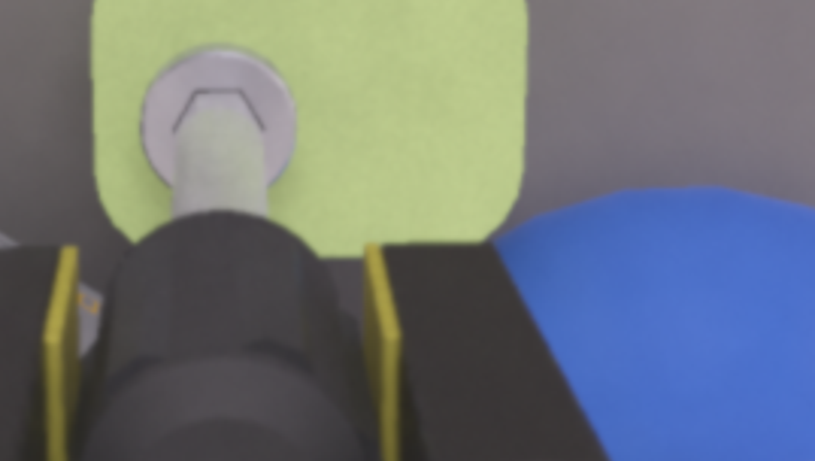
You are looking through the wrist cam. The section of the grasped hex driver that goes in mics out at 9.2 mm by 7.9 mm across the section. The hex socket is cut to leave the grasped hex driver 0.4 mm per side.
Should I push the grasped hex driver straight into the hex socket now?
Yes. It's lined up and straight, so slide it straight in.

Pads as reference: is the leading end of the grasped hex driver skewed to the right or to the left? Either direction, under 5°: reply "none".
none
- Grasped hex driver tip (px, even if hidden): (218, 128)
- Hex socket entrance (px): (218, 129)
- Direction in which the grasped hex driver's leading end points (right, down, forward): [0.02, -0.31, 0.95]
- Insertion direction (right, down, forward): [0.02, -0.32, 0.95]

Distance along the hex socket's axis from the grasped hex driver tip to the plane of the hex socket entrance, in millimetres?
Hard to tell when looking along the axis: probably 0 to 7 mm. A side view would help.
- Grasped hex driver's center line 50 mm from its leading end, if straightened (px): (218, 267)
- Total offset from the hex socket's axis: 0.2 mm
